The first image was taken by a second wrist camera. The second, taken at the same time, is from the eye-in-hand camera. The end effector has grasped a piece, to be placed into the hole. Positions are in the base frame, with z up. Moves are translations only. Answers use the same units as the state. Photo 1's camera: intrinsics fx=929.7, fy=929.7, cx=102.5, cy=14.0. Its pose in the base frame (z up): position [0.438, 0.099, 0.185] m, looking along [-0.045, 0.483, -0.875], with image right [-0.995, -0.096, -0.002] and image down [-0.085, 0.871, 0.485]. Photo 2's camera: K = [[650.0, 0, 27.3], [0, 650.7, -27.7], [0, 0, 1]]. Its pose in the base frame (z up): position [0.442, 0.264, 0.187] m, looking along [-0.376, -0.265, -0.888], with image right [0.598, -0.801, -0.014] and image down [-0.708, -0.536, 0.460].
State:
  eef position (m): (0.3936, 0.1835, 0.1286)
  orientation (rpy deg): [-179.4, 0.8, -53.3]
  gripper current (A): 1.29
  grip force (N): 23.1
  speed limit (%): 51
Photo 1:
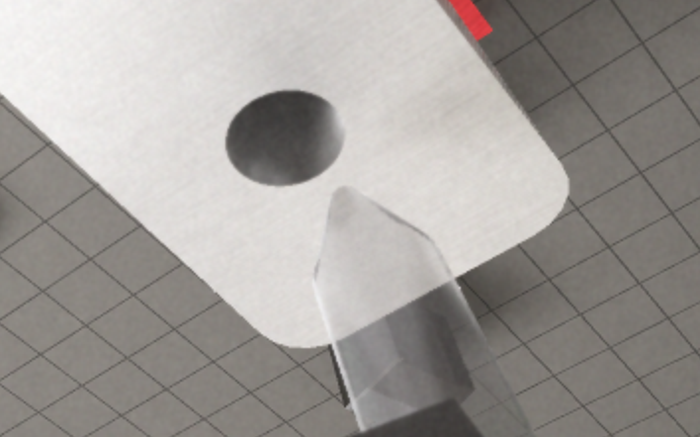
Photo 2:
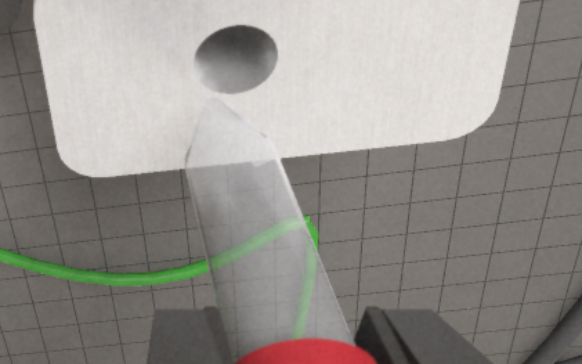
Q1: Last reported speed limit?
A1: 51%
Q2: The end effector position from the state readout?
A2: (0.3936, 0.1835, 0.1286)
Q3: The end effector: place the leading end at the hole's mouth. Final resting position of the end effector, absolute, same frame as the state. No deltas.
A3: (0.4012, 0.1810, 0.1192)
